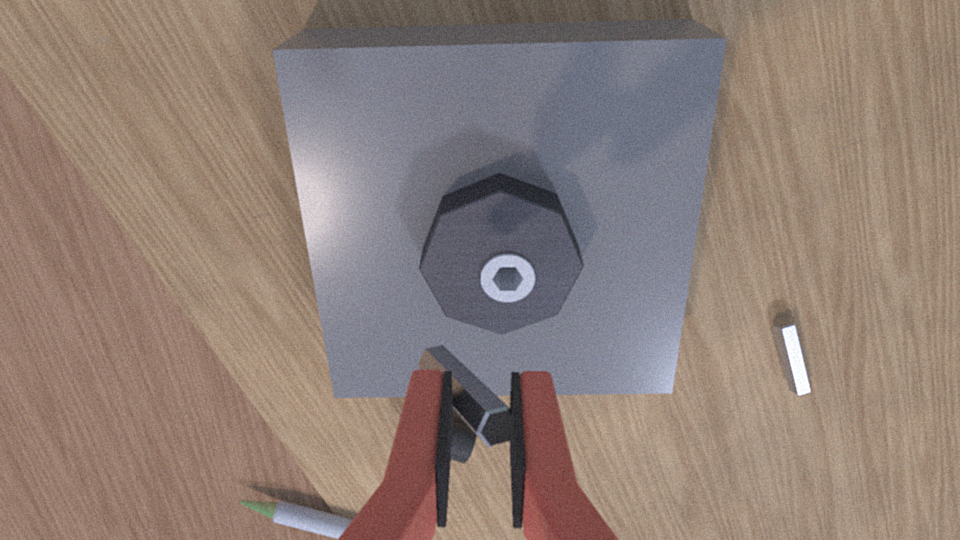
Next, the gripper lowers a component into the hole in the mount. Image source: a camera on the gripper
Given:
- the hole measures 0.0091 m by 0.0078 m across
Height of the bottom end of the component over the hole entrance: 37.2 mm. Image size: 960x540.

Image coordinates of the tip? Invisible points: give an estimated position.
x=434, y=360

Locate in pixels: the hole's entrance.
x=507, y=279

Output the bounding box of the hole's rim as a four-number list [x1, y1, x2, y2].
[492, 267, 522, 291]

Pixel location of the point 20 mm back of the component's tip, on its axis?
x=467, y=395

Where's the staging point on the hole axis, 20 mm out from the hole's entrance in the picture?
x=509, y=318

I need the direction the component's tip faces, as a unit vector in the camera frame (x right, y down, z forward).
[-0.41, -0.24, 0.88]

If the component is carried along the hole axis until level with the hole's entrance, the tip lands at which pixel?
x=443, y=280

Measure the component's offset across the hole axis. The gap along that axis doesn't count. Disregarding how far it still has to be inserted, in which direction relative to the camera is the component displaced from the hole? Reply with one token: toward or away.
away

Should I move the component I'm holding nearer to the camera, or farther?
I should move it nearer.

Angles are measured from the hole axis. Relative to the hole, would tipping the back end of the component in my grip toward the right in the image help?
No

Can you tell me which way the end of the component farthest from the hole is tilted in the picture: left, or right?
Right

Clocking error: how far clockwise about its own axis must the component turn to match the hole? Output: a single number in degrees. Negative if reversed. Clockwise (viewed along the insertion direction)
-2

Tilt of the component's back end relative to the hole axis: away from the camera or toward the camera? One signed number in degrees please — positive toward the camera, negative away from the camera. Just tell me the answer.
15

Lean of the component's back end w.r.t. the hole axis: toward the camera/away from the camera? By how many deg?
Toward, 15°
